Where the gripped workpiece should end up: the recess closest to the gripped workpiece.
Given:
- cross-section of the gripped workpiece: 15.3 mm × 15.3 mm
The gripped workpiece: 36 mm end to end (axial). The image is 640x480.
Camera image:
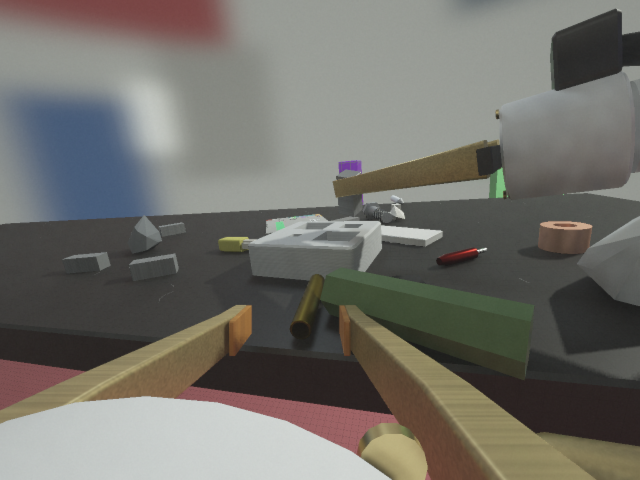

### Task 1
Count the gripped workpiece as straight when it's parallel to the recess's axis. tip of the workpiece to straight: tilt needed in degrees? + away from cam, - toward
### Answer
-20°
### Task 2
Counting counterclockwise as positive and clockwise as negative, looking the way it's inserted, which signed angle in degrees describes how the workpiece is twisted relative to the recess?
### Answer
-13°
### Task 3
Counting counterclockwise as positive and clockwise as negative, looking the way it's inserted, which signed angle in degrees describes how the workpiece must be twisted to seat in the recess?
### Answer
13°
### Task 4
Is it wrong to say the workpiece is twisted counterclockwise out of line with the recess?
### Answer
Yes
